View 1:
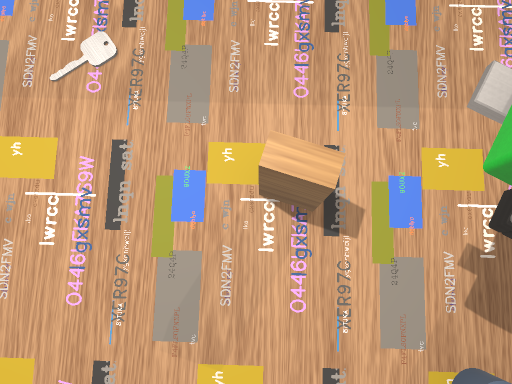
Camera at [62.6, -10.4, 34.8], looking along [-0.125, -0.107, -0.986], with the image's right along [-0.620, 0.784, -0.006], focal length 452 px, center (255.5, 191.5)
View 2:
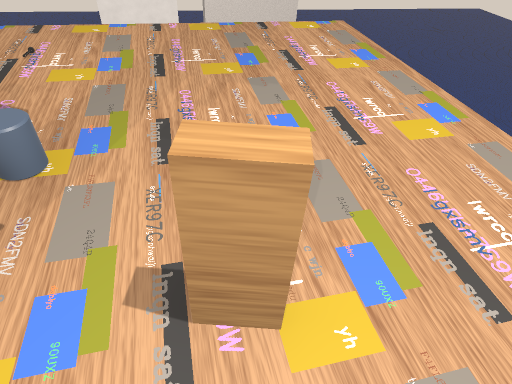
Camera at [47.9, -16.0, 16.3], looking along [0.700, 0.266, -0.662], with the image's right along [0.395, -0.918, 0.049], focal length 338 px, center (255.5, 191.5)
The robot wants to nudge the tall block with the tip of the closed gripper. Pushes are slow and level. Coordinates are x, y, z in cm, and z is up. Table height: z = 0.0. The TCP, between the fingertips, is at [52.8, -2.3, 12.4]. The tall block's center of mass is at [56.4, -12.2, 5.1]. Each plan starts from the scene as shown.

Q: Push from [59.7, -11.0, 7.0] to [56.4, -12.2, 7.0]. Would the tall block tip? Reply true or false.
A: true

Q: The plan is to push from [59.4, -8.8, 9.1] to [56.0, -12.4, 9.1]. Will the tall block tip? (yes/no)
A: yes
